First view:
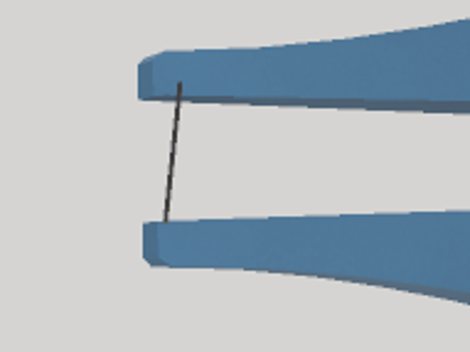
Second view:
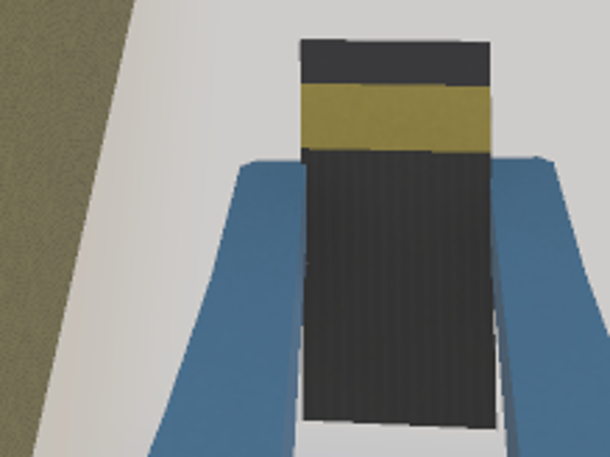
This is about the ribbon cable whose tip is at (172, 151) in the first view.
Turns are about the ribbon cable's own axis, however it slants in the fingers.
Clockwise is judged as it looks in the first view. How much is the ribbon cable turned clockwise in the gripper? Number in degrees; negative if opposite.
8
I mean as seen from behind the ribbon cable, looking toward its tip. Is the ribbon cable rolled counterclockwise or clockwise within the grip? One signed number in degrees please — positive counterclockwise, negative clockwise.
8
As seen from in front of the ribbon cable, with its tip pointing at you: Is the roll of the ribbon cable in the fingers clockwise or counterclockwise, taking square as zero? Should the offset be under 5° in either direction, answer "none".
clockwise
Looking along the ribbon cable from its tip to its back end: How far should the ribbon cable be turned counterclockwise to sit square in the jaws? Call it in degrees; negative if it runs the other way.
8
